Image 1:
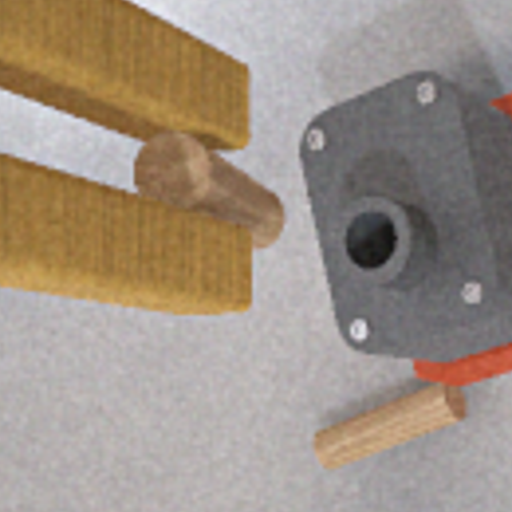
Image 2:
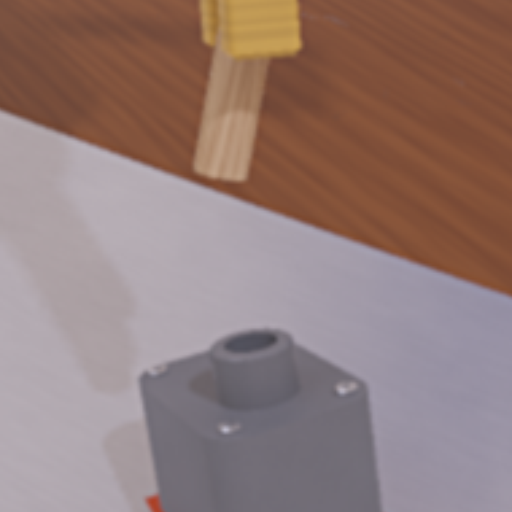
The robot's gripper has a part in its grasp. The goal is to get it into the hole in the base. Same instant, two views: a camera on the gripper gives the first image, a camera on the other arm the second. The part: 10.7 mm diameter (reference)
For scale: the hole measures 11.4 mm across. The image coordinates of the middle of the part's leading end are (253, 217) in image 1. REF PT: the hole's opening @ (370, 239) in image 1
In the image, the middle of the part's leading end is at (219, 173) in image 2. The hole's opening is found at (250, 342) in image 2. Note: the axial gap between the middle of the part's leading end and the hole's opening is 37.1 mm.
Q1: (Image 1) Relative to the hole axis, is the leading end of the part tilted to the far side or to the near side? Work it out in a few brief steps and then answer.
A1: If it were straight, the part would be seen about 36° from end-on
It's seen about 18° from end-on
Its rear end leans 36 - 18 = 18° to the near side, so its leading end points to the far side
Answer: far side
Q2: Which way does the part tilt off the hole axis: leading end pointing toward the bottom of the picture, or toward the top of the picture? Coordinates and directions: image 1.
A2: down
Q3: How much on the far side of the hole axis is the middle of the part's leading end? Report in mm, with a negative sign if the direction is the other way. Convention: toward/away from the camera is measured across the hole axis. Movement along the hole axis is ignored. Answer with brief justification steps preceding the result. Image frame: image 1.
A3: Image 1: leading end at (253, 217), hole at (370, 239)
Image 2: leading end at (219, 173), hole at (250, 342)
Let g be the gap along the axis, d the offset away from image 1's camera, and s the offset downward in image 1
s ≈ 1.7 mm
In image 1 it looks 19.5 mm out along the axis: 0.51 g + 0.86 d - 0.01 s = 19.5
In image 2 it looks 34.3 mm out along the axis: 0.94 g + 0.06 d - 0.34 s = 34.3
Solving: g = 37.1 mm, d = 0.7 mm
Answer: 0.7
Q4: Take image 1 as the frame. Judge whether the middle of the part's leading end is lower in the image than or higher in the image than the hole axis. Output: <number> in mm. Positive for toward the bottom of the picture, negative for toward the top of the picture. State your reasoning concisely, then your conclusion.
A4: Leading end at (253, 217), hole at (370, 239)
Gap along the axis ≈ 37.1 mm
Pushed straight in, it lands at (366, 248)
Its miss has a component of 9.0 px toward the bottom of the picture
Scale that way ≈ 5.26 px/mm
Offset = 9.0 / 5.26 = 1.7 mm
Answer: 1.7
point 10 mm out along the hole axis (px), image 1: (343, 232)
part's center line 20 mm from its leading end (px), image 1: (216, 197)
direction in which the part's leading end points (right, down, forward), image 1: [0.10, -0.05, 0.99]
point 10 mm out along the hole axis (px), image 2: (243, 297)
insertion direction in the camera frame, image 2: [0.17, 0.98, 0.06]
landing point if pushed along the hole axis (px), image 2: (247, 345)
